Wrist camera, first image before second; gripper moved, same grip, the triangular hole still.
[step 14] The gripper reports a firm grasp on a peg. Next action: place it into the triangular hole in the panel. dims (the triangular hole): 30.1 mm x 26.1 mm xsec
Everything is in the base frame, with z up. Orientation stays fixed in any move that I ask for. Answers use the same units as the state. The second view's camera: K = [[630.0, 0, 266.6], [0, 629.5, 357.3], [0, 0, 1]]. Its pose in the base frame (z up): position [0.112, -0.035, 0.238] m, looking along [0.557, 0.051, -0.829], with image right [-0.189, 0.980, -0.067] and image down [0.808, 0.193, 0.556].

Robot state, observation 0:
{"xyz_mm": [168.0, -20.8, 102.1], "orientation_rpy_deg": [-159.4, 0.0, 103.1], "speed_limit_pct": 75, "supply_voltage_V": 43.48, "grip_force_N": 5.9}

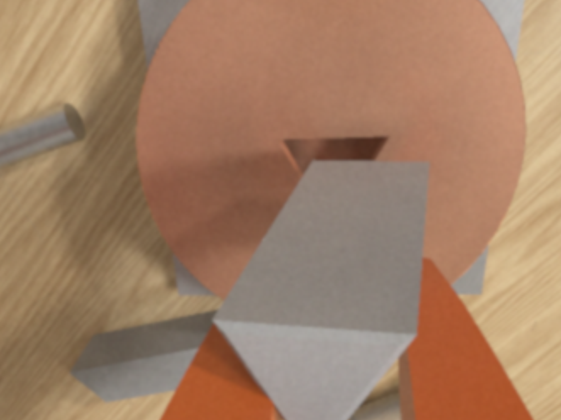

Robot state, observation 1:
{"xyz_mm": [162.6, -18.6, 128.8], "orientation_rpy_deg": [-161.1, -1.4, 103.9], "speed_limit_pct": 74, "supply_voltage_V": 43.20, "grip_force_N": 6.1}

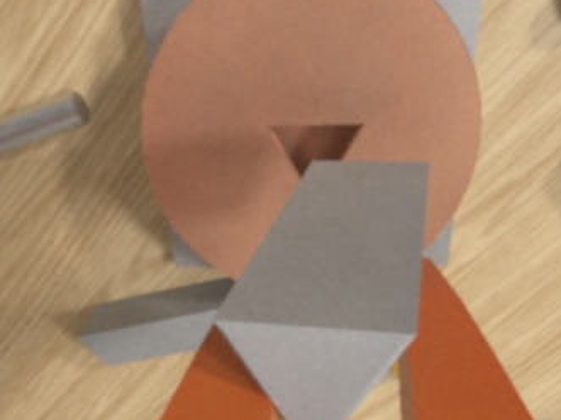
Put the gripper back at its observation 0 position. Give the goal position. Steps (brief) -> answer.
Now at [162.6, -18.6, 128.8]
Move by [5.4, -2.2, -26.7]
x: 162.6 + 5.4 = 168.0
y: -18.6 - 2.2 = -20.8
z: 128.8 - 26.7 = 102.1
So: [168.0, -20.8, 102.1]

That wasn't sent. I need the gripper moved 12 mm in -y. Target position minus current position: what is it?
[0.0, -12.0, 0.0]
